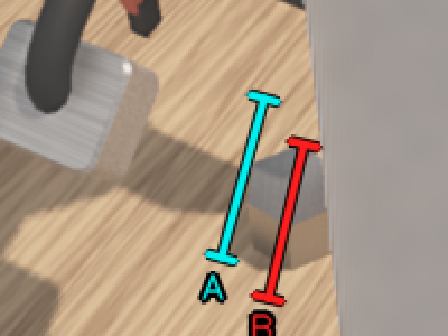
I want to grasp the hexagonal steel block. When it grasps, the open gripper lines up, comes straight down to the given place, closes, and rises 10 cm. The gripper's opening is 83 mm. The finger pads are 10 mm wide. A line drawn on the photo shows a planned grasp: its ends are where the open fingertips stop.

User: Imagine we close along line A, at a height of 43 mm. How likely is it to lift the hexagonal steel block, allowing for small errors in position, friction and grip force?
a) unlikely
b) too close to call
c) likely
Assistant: a
